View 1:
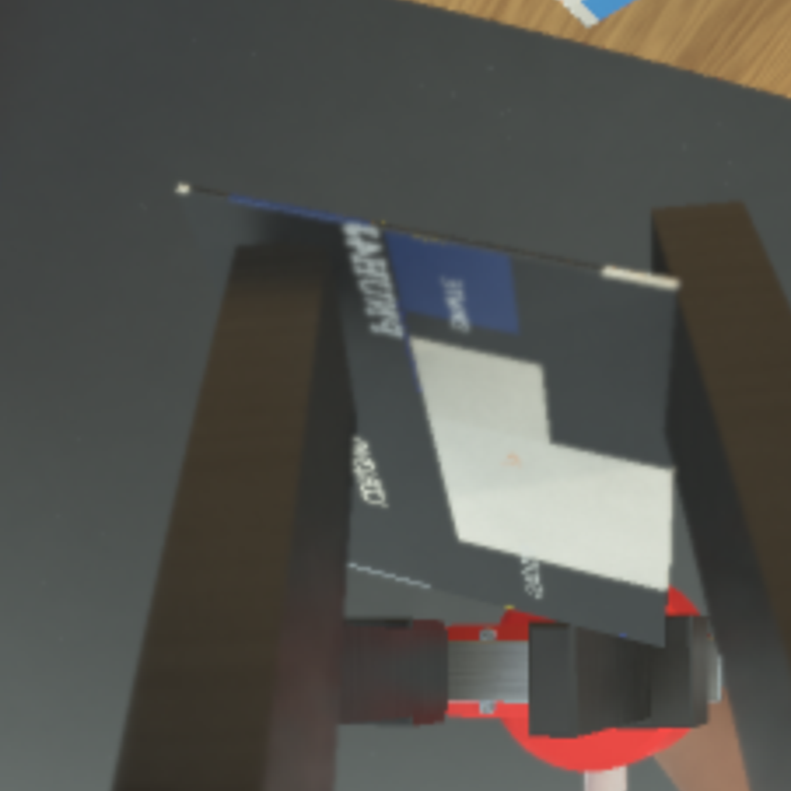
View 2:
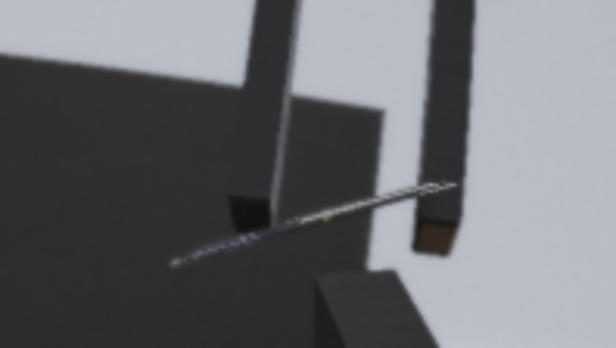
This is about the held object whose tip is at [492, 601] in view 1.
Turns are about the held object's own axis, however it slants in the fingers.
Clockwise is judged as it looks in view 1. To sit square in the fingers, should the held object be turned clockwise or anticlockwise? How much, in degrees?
Anticlockwise, 22 degrees
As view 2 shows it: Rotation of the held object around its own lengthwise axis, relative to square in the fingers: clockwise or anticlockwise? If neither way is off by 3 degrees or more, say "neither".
Anticlockwise
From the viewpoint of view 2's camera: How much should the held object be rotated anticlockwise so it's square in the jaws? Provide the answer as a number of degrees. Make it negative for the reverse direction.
-22
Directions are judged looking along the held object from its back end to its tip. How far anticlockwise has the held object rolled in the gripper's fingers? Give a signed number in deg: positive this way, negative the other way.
-22
